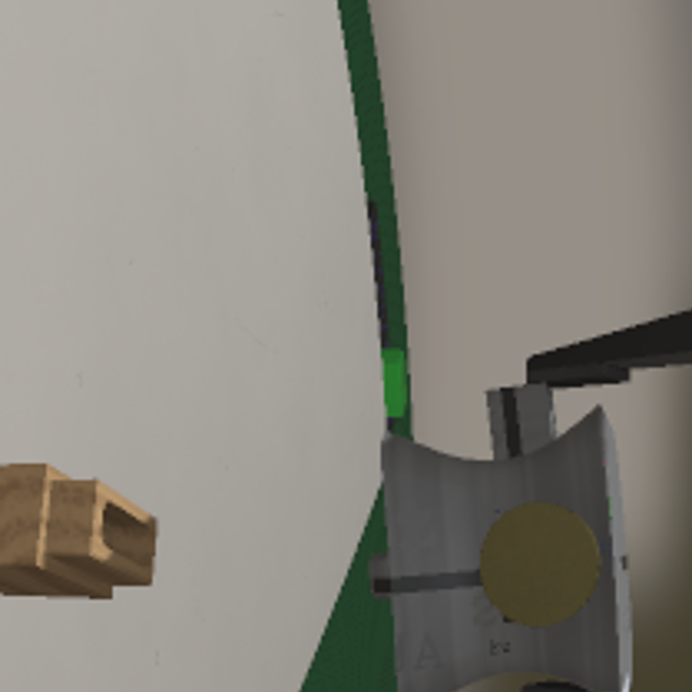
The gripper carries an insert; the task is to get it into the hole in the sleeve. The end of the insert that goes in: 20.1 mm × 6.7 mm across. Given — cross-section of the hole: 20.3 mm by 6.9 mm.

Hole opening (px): (128, 535)
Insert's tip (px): (385, 575)
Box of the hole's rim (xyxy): [99, 497, 153, 570]
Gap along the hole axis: 37.3 mm
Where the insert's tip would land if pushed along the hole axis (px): (164, 571)

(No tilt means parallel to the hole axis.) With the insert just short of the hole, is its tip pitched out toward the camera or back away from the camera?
Back away from the camera

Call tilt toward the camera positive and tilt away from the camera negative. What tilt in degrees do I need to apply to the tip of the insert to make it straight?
+5°

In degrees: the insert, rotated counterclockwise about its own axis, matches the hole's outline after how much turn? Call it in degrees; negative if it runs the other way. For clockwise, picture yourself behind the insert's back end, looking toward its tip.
-12

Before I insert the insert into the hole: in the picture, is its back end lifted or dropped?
Lifted

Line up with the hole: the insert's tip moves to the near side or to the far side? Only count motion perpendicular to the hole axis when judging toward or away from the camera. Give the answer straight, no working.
Near side

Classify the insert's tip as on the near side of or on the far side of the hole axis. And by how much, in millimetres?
Far side, 16.4 mm

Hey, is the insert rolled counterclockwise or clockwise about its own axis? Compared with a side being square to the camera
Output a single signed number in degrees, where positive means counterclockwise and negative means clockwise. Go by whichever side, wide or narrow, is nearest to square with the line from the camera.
0
